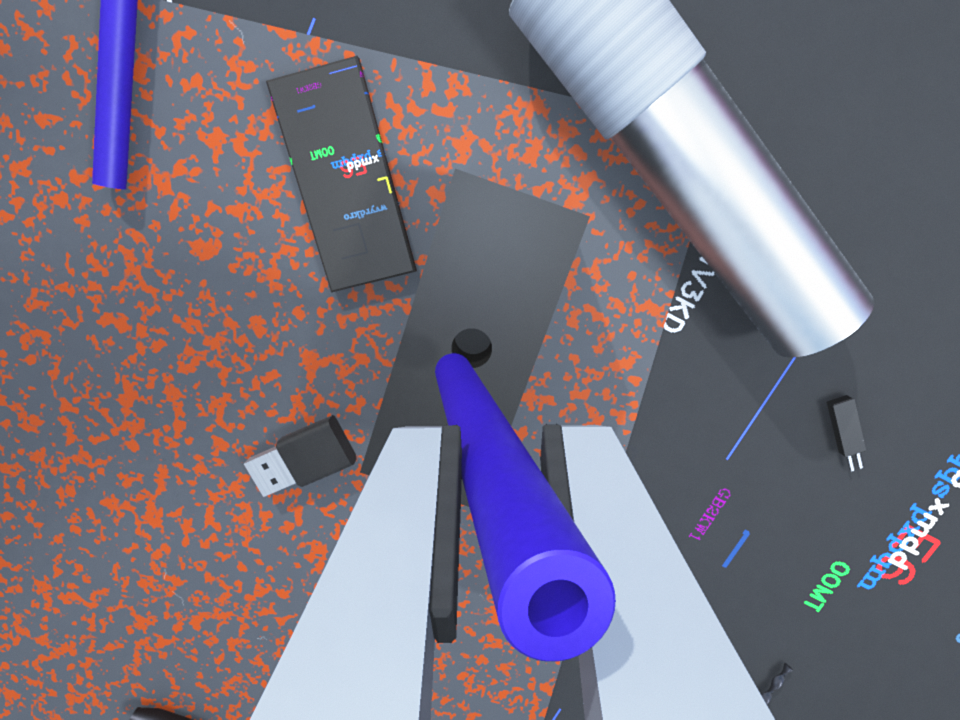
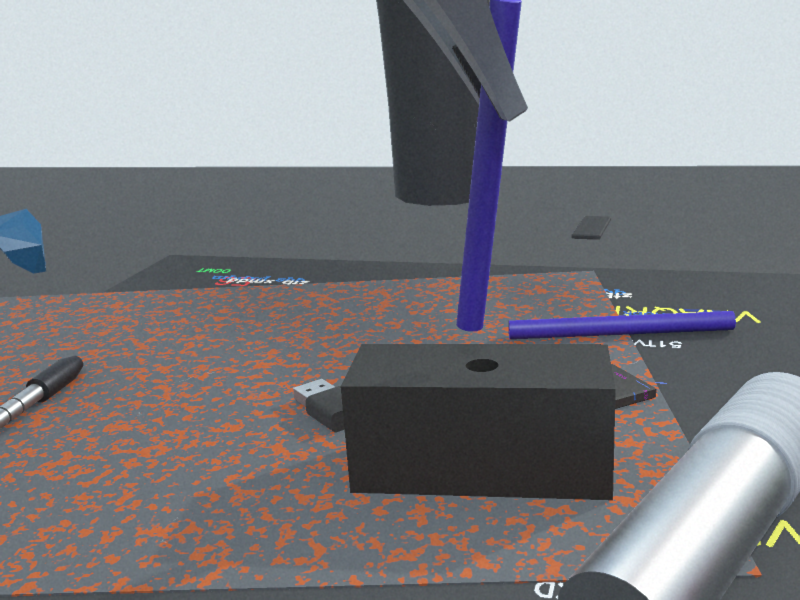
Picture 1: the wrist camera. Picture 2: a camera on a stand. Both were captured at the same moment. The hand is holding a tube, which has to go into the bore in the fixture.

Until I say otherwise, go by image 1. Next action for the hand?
Swing the tube's back end 8 degrees left and 6 degrees down in the image, pivoting on its leading end. Move the tube 3.6 mm right and 2.3 mm up in the image. Then guide it straight in.
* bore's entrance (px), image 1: (471, 348)
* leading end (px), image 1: (453, 371)
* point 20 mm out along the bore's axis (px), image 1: (469, 371)
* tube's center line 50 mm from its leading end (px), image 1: (482, 436)
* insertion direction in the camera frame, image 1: [0.01, -0.25, 0.97]
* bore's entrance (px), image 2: (482, 365)
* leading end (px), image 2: (469, 325)
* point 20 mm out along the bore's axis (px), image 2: (480, 299)
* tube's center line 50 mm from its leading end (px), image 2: (488, 156)
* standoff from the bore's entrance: 11.3 mm
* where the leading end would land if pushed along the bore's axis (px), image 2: (470, 361)
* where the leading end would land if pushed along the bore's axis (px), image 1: (456, 358)

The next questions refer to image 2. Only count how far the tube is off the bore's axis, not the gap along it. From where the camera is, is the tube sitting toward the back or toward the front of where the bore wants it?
back

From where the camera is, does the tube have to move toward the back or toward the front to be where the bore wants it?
front
